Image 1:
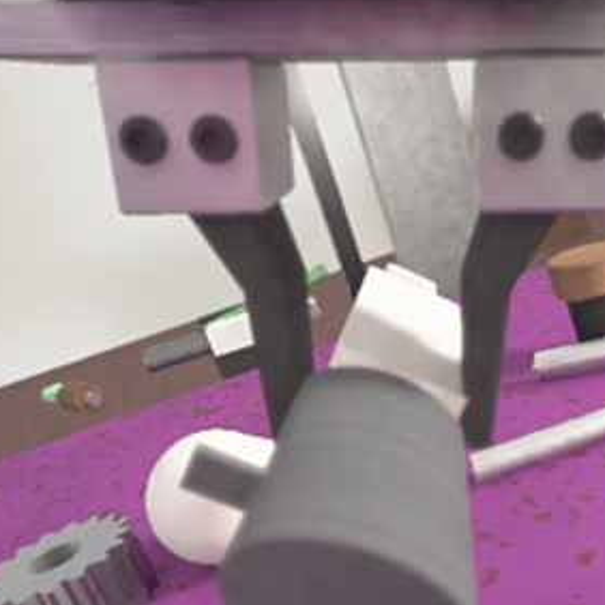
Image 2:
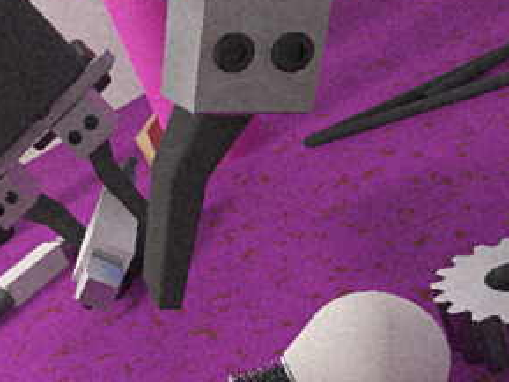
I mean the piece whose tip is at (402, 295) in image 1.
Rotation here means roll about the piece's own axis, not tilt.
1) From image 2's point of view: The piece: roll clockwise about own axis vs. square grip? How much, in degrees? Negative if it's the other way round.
-25
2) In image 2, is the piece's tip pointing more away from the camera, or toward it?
Toward
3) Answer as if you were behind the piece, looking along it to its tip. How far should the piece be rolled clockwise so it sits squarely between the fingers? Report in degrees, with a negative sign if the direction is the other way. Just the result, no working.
-25
